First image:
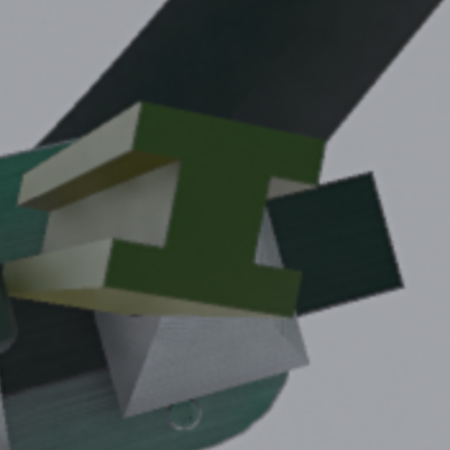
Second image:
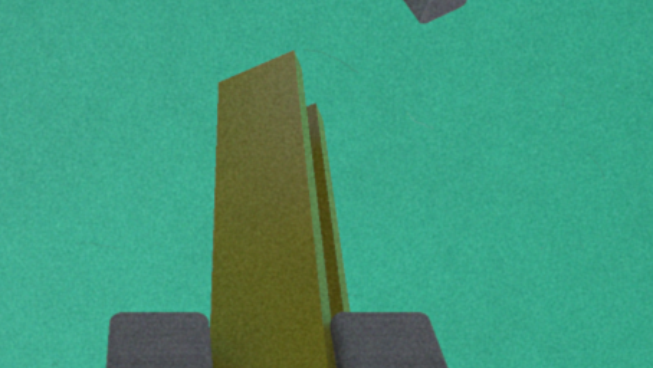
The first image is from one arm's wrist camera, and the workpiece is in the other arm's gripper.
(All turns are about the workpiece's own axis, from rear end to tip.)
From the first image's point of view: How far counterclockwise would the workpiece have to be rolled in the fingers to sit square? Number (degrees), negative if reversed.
26

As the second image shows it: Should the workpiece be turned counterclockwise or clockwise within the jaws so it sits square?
Clockwise

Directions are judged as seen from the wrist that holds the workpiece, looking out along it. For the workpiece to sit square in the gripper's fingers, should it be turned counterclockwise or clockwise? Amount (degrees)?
26° clockwise

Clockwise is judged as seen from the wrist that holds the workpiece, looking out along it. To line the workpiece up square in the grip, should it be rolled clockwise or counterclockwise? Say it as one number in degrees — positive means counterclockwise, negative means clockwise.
-26
